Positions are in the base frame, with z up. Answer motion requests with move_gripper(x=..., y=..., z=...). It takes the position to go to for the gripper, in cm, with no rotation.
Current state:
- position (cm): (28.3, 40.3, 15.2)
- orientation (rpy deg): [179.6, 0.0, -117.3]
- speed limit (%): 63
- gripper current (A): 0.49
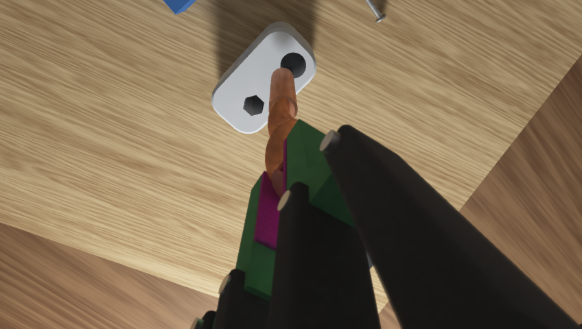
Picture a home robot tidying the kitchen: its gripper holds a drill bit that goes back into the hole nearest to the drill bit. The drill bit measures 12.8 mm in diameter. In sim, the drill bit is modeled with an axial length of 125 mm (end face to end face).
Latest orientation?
[179.6, 0.0, -117.3]
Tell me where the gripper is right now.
(28.3, 40.3, 15.2)
